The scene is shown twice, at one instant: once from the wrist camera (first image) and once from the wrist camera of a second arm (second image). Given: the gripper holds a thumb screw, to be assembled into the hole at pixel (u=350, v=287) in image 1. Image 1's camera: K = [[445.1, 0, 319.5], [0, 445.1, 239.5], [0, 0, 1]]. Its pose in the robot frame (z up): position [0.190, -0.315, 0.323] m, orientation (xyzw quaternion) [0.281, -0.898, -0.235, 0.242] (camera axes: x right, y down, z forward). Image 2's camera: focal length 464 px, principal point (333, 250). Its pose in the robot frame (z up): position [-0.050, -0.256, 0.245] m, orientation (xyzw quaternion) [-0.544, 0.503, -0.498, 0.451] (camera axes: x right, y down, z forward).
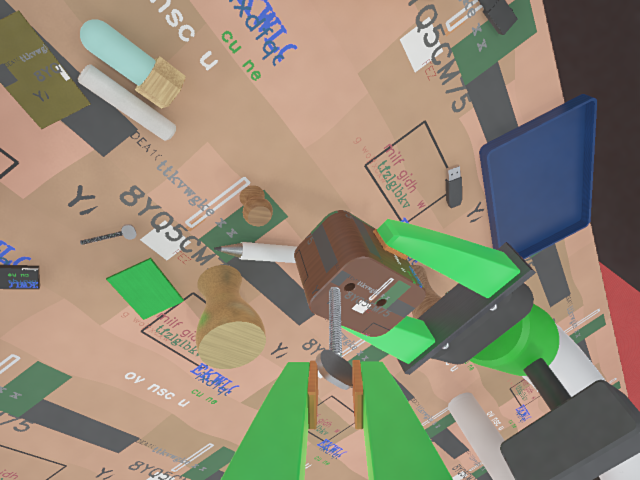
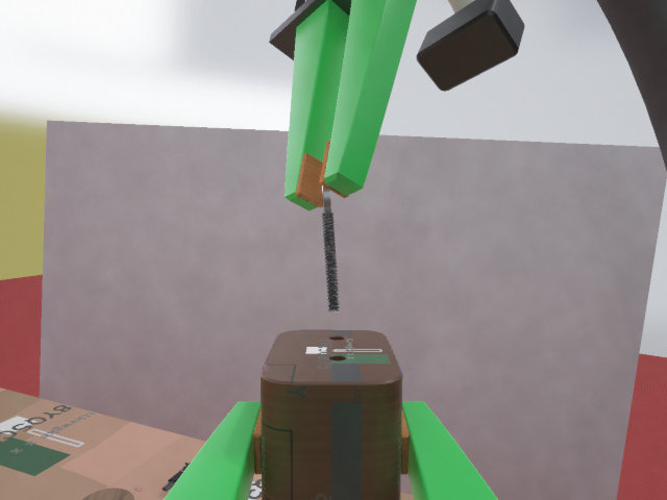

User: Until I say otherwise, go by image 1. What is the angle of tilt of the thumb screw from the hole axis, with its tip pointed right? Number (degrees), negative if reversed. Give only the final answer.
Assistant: 12
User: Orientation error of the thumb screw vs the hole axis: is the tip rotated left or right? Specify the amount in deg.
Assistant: 12° right
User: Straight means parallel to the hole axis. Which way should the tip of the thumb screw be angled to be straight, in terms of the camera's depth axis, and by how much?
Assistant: Toward the camera, 12°
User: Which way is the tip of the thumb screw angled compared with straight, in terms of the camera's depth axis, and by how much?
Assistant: Away from the camera, 12°
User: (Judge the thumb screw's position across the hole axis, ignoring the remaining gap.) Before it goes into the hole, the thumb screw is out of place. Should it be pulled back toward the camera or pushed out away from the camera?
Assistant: Pushed out
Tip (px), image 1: (334, 290)
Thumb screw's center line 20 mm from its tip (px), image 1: (335, 330)
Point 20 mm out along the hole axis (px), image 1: (367, 328)
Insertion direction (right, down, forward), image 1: [-0.24, -0.61, 0.75]
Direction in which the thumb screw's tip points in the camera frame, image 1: [0.02, -0.52, 0.85]
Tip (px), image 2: (334, 312)
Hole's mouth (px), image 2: (337, 337)
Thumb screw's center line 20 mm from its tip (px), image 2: (329, 248)
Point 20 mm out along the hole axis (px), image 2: (337, 268)
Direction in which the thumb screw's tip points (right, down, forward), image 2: [0.07, 0.98, -0.20]
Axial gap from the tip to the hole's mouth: 5 mm
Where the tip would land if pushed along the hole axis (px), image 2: (334, 329)
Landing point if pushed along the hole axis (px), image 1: (330, 280)
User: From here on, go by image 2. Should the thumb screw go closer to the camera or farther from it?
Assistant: Closer
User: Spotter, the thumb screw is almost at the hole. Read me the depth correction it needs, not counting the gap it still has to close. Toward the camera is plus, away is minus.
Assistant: +9 mm
